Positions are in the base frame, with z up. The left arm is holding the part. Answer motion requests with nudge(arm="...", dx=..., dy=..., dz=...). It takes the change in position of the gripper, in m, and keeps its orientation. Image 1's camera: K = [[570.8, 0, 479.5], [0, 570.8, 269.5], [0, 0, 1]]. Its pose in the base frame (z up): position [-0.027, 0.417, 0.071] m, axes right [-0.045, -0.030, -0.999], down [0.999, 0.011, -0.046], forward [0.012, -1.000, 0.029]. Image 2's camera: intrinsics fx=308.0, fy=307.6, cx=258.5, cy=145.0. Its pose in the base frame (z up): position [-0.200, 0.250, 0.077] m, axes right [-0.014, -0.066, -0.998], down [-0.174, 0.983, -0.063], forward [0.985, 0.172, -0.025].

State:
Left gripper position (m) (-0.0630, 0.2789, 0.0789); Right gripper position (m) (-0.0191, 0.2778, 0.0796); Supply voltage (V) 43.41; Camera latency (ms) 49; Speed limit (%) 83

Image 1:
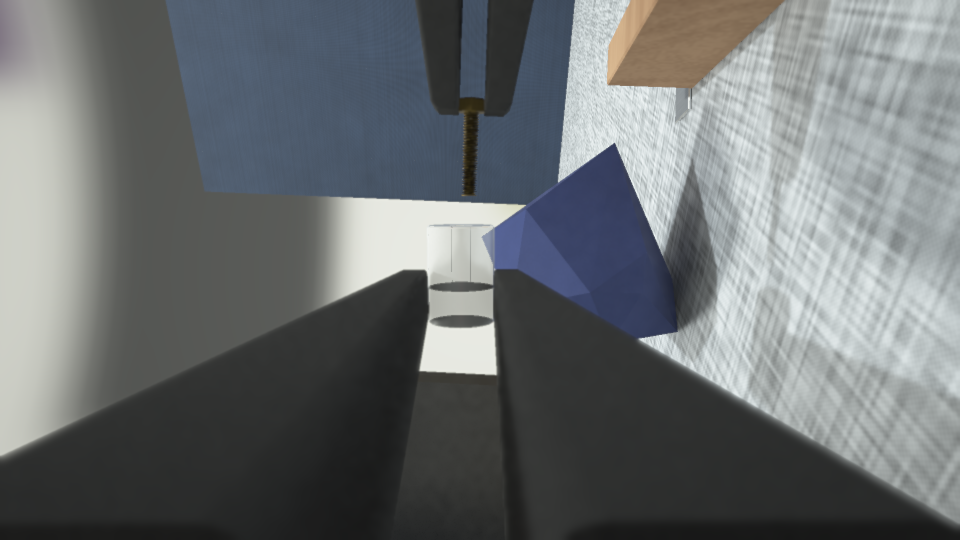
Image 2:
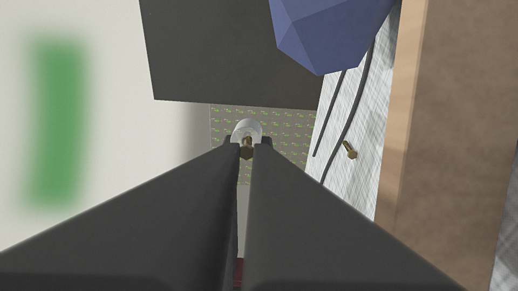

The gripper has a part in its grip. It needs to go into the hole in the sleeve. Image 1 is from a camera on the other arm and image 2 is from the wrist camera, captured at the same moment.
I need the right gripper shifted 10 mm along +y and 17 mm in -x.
nudge(arm="right", dx=-0.0170, dy=0.0100, dz=0.0000)
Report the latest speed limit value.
83%
